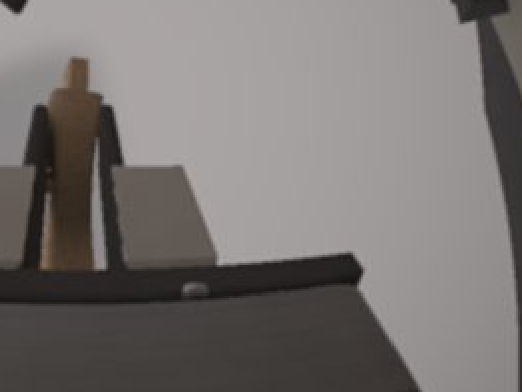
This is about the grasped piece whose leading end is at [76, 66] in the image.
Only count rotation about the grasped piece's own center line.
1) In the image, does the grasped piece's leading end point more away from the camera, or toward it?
away
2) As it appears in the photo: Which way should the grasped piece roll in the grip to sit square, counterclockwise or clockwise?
counterclockwise
